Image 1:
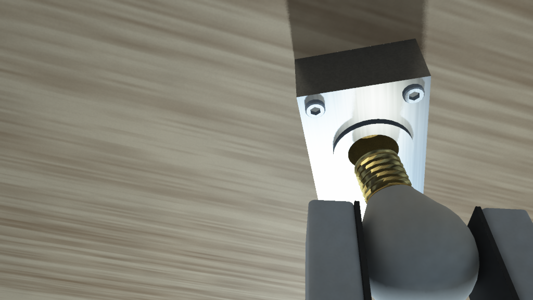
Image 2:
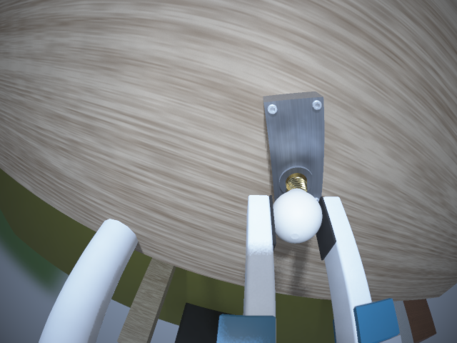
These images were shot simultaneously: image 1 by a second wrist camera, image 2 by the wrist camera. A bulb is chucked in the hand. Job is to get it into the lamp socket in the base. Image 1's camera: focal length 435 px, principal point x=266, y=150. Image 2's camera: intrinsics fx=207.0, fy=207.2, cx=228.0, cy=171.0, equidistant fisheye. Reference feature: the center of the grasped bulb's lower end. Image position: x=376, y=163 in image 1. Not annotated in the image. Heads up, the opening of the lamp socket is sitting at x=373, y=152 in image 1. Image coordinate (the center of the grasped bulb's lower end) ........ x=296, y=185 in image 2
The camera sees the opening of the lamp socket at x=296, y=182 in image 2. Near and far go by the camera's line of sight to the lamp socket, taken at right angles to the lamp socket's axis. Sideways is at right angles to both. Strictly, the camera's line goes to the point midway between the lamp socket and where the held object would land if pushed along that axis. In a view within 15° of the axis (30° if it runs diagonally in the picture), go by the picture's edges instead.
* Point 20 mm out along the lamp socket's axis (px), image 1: x=382, y=195
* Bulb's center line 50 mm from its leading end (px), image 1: x=429, y=293
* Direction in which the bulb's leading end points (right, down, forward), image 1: [-0.13, -0.72, 0.68]
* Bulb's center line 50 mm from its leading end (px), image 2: x=295, y=229
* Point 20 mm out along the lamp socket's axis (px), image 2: x=299, y=197
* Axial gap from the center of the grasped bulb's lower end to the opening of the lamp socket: 0.005 m
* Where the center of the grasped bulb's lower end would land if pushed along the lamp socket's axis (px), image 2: x=296, y=181
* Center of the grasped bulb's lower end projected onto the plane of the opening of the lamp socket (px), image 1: x=373, y=154

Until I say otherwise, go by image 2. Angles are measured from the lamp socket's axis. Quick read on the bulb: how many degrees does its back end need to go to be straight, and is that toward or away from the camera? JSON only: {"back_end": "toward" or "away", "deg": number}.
{"back_end": "away", "deg": 4}

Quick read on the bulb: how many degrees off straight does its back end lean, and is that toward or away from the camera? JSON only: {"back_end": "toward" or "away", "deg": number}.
{"back_end": "toward", "deg": 4}

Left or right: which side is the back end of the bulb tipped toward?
Left

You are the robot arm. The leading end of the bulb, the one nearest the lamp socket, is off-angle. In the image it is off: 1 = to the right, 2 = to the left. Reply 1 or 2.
1

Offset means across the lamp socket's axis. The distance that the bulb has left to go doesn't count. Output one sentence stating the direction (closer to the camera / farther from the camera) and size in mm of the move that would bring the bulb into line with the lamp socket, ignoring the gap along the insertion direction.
Move it 1 mm farther from the camera.

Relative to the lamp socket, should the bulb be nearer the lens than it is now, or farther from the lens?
Farther

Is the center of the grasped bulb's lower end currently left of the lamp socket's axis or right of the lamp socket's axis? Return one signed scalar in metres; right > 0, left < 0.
0.000

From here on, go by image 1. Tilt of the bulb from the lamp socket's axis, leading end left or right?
Left

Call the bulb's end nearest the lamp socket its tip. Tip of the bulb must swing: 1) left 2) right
2
